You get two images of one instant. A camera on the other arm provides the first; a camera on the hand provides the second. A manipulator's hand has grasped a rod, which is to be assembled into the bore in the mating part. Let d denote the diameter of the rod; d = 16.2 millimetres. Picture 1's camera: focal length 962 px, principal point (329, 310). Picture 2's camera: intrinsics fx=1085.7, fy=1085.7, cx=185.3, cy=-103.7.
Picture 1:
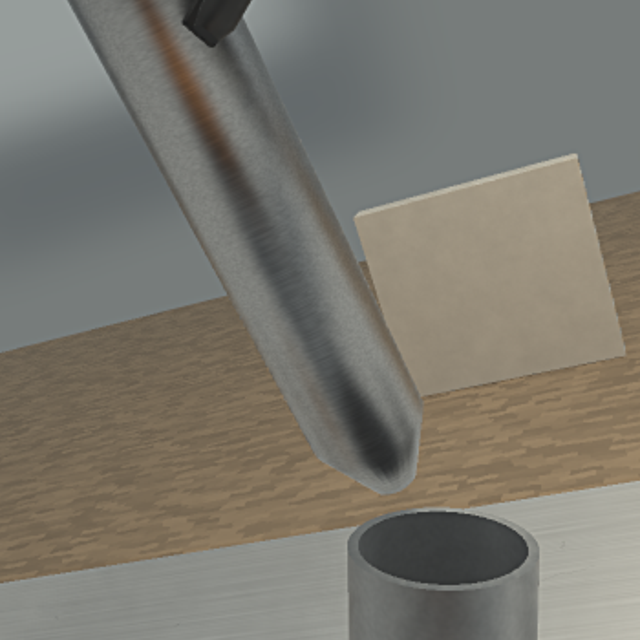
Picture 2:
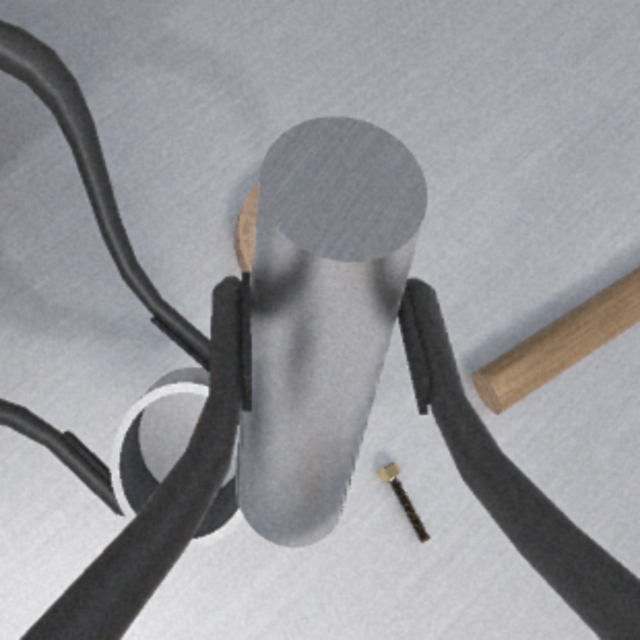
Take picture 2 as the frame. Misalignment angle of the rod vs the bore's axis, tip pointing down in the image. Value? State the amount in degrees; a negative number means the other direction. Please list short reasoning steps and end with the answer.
Tip at (286, 509)
50 mm back along its center line: (311, 362)
If it were straight, that would be at (307, 593)
The difference has a component of 223.3 px up in the image
At about 9.75 px/mm, that's 223.3 / 9.75 = 22.9 mm
Its rear end leans asin(22.9 / 50) = 27° that way, so its tip points down in the image
=> 27

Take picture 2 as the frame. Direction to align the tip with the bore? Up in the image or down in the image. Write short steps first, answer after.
Tip at (286, 509), bore at (184, 464)
Gap along the axis ≈ 2.6 mm
Pushed straight in, it lands at (285, 506)
Its miss has a component of 41.4 px down in the image
Scale that way ≈ 7.23 px/mm
Offset = 41.4 / 7.23 = 5.7 mm
=> Up

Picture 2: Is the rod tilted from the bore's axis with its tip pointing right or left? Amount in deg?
Left, 2°

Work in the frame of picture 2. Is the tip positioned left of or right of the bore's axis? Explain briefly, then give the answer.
Tip at (286, 509), bore at (184, 464)
Gap along the axis ≈ 2.6 mm
Pushed straight in, it lands at (285, 506)
Its miss has a component of 100.1 px right
Scale that way ≈ 6.43 px/mm
Offset = 100.1 / 6.43 = 15.6 mm
=> Right
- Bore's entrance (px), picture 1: (442, 545)
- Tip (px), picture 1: (394, 478)
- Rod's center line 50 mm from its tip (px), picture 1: (233, 159)
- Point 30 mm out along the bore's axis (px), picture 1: (443, 304)
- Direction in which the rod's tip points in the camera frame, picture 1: [0.40, 0.82, 0.41]
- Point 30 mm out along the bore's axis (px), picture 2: (175, 497)
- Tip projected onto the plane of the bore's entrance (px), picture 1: (394, 496)
